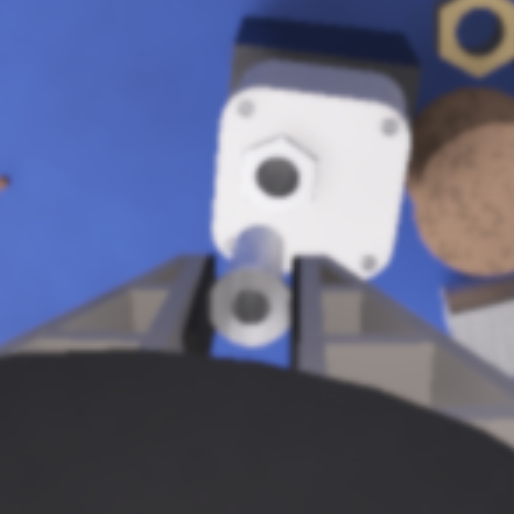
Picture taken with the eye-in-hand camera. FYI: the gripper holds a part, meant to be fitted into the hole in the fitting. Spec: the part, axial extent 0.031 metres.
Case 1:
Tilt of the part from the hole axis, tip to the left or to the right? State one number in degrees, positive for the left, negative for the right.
2
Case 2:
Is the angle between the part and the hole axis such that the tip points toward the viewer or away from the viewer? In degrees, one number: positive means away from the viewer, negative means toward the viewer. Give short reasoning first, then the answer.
Tip at (259, 247)
30 mm back along its center line: (251, 305)
If it were straight, that would be at (239, 324)
The difference has a component of 20.8 px toward the viewer
At about 4.85 px/mm, that's 20.8 / 4.85 = 4.3 mm
Its tail end leans asin(4.3 / 30) = 8° that way, so its tip points away from the viewer
Final answer: 8
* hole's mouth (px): (277, 177)
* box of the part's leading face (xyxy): [234, 223, 285, 272]
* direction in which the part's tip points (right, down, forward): [0.00, -0.23, 0.97]
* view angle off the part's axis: 19 deg
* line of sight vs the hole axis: 23 deg
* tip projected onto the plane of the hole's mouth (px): (278, 178)
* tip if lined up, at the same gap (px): (258, 247)
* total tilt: 8 deg
